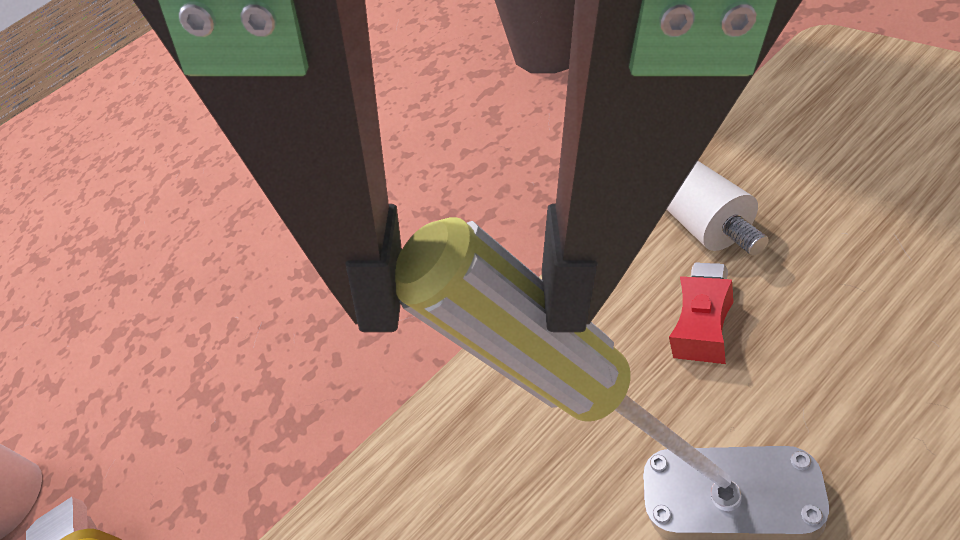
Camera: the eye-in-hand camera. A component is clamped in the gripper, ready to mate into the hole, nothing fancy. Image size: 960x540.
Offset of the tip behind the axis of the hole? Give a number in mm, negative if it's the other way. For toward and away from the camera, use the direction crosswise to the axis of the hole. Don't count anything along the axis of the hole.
3.5
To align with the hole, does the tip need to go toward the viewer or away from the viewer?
Toward
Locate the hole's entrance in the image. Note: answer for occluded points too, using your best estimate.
(725, 492)
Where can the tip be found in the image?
(724, 481)
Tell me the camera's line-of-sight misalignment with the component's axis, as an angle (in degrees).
28°
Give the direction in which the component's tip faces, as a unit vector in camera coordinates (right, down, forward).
[0.64, 0.51, 0.57]
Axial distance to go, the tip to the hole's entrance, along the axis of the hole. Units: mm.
0.9 mm
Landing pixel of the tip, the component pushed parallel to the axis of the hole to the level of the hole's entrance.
(724, 482)
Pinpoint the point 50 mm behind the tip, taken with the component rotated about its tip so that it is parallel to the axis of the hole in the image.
(716, 415)
